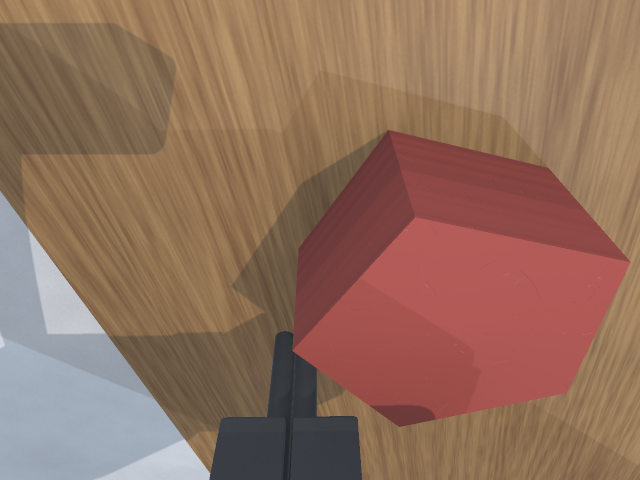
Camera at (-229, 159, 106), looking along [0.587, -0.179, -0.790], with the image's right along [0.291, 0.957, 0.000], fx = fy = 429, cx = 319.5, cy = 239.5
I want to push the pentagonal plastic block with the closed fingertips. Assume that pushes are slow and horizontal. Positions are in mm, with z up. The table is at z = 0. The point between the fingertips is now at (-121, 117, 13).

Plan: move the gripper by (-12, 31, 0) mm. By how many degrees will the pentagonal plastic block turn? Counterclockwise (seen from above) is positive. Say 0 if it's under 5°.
0

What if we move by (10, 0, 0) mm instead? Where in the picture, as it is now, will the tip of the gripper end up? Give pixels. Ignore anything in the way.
(305, 360)
